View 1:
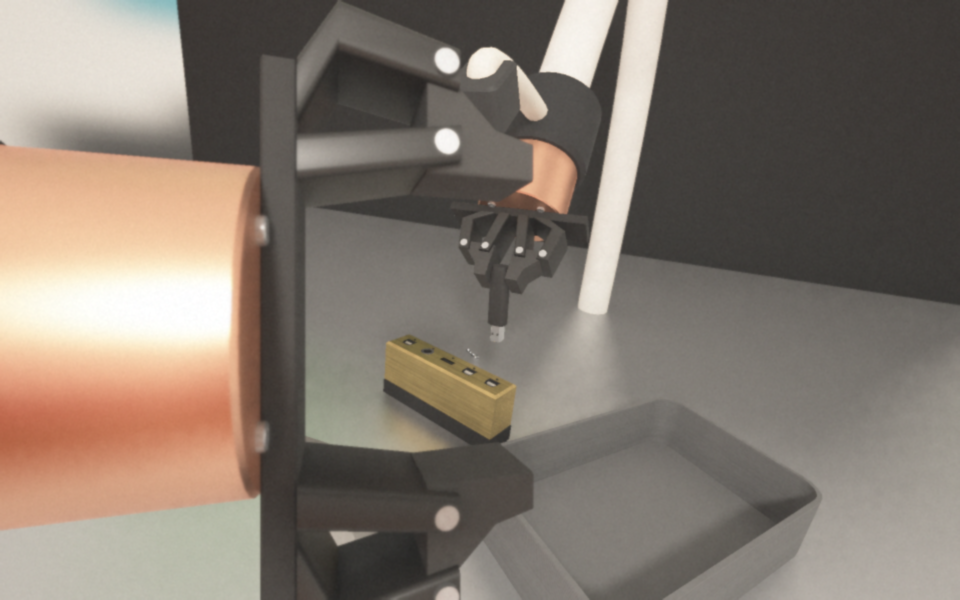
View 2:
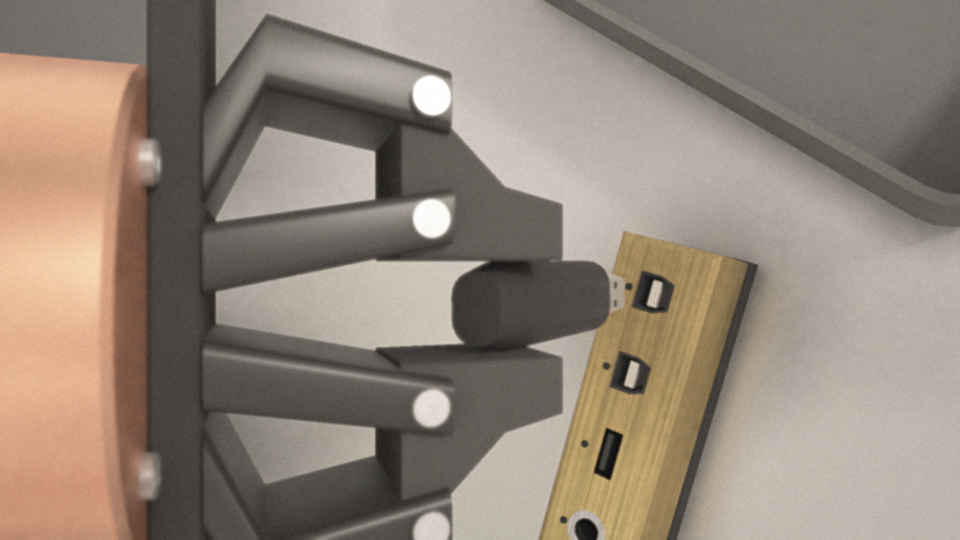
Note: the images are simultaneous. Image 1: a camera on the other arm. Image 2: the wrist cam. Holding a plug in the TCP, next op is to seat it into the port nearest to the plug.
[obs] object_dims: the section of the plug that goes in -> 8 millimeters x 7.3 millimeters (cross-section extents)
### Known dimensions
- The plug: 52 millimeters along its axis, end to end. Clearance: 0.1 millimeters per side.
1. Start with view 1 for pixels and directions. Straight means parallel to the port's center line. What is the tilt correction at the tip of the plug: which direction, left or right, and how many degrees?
Left, 4°

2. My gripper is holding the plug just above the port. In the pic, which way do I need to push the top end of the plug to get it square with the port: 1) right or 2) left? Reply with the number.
1

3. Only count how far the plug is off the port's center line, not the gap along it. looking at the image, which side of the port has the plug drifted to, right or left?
left

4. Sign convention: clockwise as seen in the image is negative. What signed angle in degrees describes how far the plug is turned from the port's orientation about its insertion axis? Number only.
15

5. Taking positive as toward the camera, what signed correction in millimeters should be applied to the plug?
-1 mm

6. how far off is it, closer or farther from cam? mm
closer, 1 mm
